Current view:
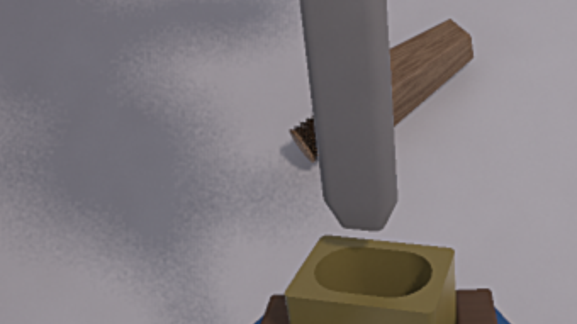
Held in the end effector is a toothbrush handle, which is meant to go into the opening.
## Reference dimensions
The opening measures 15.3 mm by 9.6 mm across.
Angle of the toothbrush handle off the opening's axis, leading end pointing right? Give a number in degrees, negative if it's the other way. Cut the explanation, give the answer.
0

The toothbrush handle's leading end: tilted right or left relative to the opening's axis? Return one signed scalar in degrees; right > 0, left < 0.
0

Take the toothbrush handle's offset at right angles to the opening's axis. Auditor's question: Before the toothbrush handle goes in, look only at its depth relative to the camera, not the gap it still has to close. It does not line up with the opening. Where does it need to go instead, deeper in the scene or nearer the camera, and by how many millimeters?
Nearer the camera, 2.6 mm

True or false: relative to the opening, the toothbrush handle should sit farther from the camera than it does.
False

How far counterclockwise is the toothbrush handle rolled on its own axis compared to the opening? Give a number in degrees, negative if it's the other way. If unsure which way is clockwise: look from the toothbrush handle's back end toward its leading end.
0
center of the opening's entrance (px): (373, 270)
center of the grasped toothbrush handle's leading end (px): (362, 225)
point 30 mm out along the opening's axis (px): (353, 46)
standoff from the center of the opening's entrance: 5.4 mm
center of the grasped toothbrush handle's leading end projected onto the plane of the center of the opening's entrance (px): (366, 259)
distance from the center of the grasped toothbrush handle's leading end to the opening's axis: 2.7 mm
